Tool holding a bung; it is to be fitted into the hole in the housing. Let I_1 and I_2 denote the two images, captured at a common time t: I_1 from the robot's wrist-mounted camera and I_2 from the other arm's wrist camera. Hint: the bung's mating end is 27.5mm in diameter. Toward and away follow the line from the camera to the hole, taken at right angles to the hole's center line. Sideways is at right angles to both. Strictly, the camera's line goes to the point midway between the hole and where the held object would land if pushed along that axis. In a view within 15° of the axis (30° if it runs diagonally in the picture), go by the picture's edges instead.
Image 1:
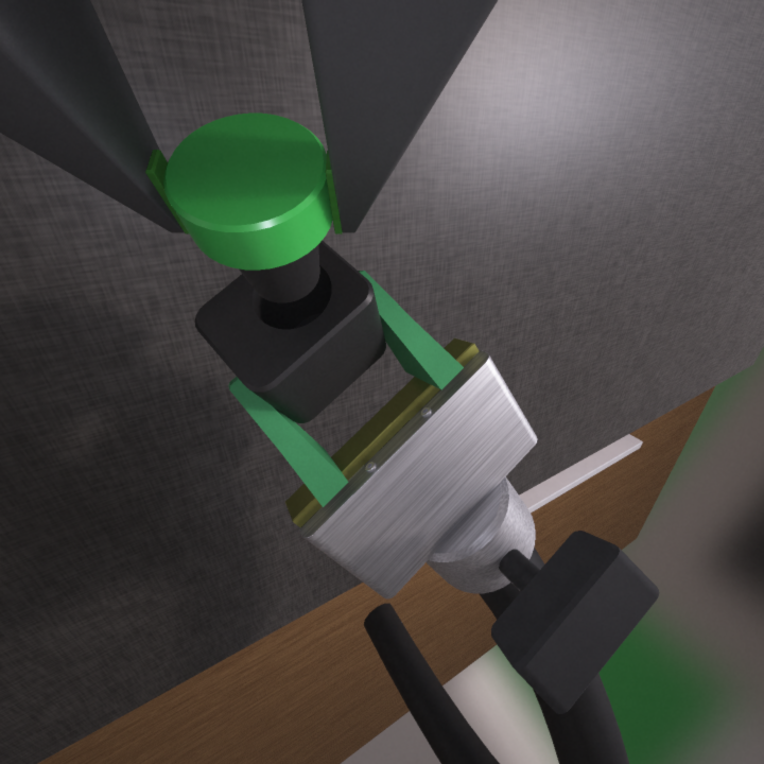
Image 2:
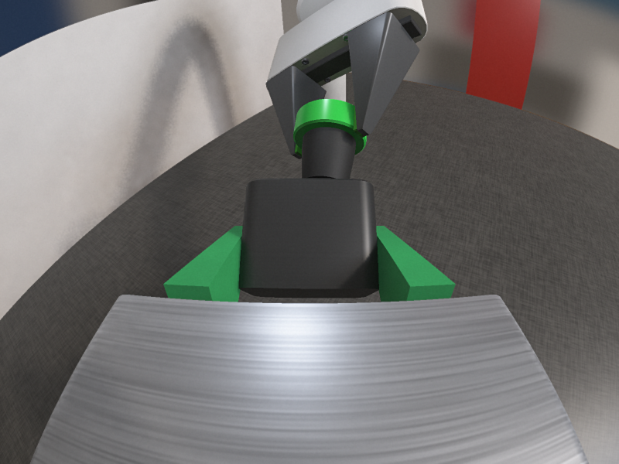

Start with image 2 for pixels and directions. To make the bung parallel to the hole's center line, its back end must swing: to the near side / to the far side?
far side
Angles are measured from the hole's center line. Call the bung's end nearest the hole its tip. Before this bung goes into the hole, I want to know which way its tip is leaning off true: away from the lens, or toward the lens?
Away from the lens
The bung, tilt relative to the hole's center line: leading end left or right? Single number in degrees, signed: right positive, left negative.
-6
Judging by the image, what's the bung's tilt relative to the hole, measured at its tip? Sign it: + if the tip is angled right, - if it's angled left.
-6°
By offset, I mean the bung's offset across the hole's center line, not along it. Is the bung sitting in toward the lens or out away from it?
out
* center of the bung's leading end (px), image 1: (285, 273)
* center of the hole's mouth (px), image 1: (291, 292)
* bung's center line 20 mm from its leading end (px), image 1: (268, 229)
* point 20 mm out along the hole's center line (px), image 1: (269, 255)
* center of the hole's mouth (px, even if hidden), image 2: (320, 198)
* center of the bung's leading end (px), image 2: (324, 186)
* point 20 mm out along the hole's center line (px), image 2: (320, 162)
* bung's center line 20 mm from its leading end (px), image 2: (328, 151)
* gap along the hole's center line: 7.6 mm
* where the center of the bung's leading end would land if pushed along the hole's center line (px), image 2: (324, 200)
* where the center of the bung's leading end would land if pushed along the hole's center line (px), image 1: (293, 286)
